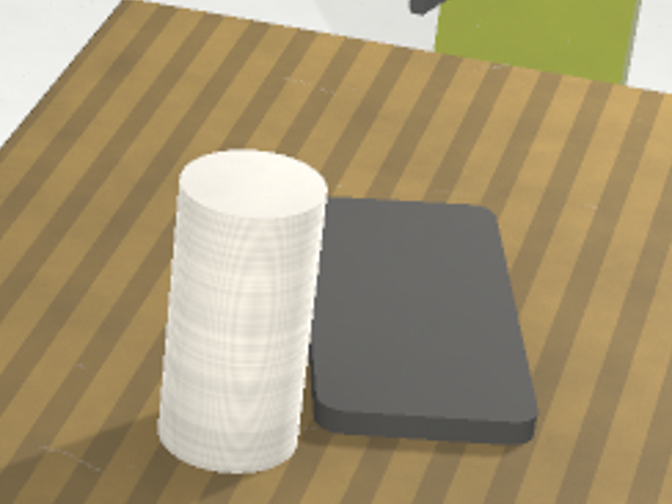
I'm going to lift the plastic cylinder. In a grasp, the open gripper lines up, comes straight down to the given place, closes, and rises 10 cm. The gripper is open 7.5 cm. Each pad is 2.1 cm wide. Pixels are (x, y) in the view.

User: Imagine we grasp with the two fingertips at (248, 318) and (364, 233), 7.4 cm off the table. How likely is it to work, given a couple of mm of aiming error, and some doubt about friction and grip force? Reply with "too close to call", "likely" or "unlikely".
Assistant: too close to call
